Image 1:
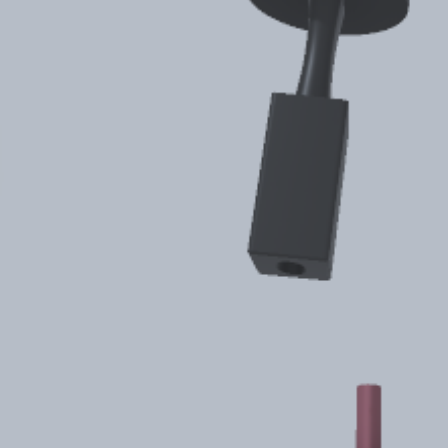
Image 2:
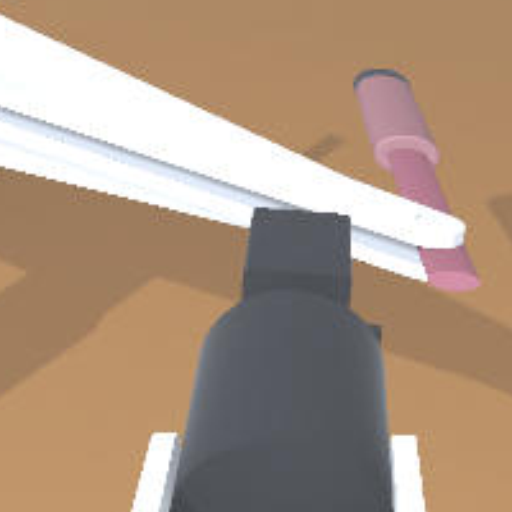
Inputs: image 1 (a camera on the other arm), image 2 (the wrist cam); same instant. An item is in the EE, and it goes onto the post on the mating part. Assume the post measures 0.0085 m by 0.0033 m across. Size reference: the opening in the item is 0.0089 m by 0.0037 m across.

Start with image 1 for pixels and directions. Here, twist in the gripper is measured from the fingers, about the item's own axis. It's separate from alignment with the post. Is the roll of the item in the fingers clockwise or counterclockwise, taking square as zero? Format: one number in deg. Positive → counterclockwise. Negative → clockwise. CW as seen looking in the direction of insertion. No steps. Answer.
-4.2
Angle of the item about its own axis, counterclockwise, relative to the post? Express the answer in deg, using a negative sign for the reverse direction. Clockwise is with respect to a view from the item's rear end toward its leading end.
2.9
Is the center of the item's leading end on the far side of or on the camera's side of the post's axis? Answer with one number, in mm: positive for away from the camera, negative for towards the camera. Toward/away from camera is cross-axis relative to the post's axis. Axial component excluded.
-25
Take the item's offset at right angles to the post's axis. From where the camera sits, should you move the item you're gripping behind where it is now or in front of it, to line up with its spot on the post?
Behind
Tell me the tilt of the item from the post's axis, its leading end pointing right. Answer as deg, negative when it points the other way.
-5.3
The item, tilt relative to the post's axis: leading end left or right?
left
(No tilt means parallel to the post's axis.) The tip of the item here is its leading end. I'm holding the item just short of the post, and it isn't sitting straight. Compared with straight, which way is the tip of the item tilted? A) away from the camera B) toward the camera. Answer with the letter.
A
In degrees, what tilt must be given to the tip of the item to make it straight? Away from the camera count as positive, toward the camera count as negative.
-3.2°
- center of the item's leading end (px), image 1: (291, 268)
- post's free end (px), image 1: (369, 387)
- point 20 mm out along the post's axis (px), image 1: (371, 245)
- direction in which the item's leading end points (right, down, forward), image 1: [-0.09, 0.93, -0.36]
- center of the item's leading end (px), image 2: (299, 238)
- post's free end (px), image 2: (453, 281)
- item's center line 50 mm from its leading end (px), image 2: (286, 445)
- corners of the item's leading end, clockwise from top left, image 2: (252, 205), (350, 213), (345, 270), (248, 263)
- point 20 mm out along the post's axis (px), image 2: (474, 337)
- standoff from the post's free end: 11 mm
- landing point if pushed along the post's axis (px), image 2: (297, 212)
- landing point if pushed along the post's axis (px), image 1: (286, 361)
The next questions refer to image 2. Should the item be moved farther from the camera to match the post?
Yes
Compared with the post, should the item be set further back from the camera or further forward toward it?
Further back
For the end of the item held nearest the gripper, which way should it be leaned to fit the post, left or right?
right
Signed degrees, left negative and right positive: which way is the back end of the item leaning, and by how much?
-4.6°
